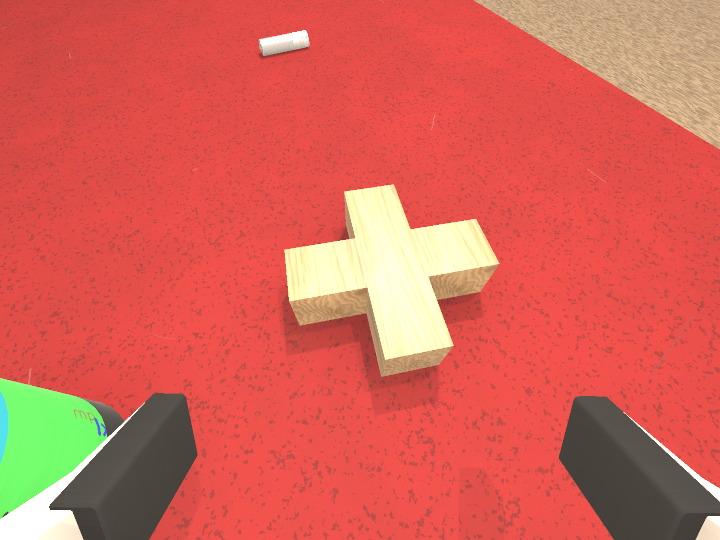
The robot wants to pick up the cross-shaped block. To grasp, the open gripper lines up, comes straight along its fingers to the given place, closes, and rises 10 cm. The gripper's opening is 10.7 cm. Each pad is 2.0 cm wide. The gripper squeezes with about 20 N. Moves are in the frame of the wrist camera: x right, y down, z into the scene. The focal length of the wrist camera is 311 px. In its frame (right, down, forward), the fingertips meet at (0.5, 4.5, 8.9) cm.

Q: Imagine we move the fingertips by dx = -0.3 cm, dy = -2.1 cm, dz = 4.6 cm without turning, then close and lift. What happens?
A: It's held firmly, and lifts cleanly.
